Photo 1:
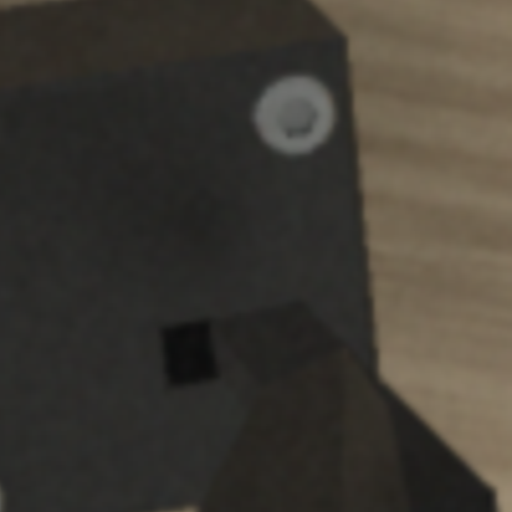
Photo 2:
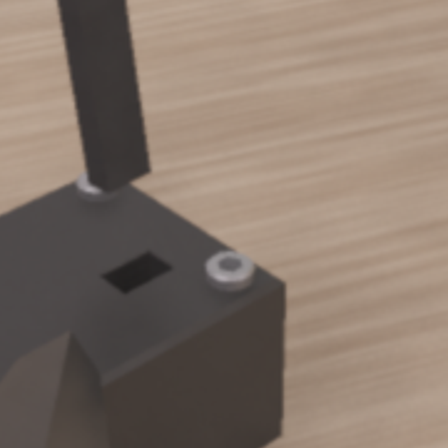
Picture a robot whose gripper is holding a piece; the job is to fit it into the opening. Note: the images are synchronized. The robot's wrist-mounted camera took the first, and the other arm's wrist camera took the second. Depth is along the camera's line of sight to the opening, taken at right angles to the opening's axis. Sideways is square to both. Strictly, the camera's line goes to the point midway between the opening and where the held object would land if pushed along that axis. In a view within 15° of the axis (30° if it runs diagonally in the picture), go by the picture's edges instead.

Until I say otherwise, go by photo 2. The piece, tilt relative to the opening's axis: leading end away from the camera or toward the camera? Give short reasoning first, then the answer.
Leading end at [120, 178]
20 mm back along its center line: [98, 42]
If it were straight, that would be at [112, 48]
The difference has a component of 8.6 px away from the camera
At about 3.53 px/mm, that's 8.6 / 3.53 = 2.4 mm
Its back end leans asin(2.4 / 20) = 7° that way, so its leading end points toward the camera
So: Toward
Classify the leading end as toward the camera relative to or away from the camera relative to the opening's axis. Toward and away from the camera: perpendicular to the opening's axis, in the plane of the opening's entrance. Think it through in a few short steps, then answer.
Photo 2: leading end at [120, 178], opening at [136, 271]
Photo 1: leading end at [259, 337], opening at [215, 350]
Let g be the gap along the axis, d the offset away from photo 2's camera, and s the offset to the right in photo 2
s ≈ -1.6 mm
In photo 2 it looks 12.9 mm out along the axis: 0.8 g + 0.6 d = 12.9
In photo 1 it looks 0.6 mm out along the axis: 0.4 g - 0.53 d + 0.74 s = 0.6
Solving: g = 11.9 mm, d = 5.6 mm
So: Away
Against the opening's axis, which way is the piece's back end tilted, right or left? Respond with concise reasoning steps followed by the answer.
Leading end at [120, 178]
20 mm back along its center line: [98, 42]
If it were straight, that would be at [112, 48]
The difference has a component of 13.4 px left
At about 7.68 px/mm, that's 13.4 / 7.68 = 1.7 mm
Its back end leans asin(1.7 / 20) = 5° that way, so its leading end points right
So: Left
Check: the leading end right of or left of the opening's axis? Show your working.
Leading end at [120, 178], opening at [136, 271]
Gap along the axis ≈ 11.9 mm
Pushed straight in, it lands at [124, 248]
Its miss has a component of 11.2 px left
Scale that way ≈ 7.07 px/mm
Offset = 11.2 / 7.07 = 1.6 mm
So: Left
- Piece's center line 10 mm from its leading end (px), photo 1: [283, 365]
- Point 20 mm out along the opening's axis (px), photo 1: [261, 442]
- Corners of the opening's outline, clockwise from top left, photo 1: [161, 328], [262, 311], [269, 371], [169, 388]
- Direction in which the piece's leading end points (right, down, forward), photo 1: [-0.23, -0.09, 0.97]
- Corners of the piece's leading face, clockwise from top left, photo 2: [88, 185], [130, 164], [151, 172], [109, 193]
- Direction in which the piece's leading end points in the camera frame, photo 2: [0.13, 0.87, 0.48]
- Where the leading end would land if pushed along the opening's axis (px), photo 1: [232, 287]
